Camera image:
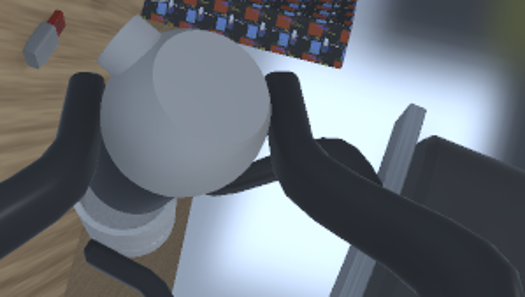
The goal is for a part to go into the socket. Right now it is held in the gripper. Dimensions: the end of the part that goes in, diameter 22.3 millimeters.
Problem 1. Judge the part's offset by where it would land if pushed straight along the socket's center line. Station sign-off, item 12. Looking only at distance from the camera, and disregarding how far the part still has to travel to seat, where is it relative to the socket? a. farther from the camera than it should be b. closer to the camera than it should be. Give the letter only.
b

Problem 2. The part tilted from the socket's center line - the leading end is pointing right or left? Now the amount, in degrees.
Left, 22°

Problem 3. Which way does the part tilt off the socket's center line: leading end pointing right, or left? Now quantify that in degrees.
Left, 22°

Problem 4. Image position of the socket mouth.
[122, 183]

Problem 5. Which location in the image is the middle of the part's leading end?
[130, 167]

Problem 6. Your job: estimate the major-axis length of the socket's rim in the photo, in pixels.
93 px

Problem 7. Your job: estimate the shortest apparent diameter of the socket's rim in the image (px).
87 px

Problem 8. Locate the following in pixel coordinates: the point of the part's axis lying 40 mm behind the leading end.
[209, 89]

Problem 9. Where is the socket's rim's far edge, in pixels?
[115, 141]

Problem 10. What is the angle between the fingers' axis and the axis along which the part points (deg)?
71°

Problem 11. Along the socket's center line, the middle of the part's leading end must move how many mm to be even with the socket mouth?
18.2 mm

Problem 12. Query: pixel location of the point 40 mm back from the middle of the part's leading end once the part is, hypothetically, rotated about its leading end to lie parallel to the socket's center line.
[118, 87]

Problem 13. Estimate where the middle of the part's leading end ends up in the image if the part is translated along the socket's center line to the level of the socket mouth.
[133, 190]
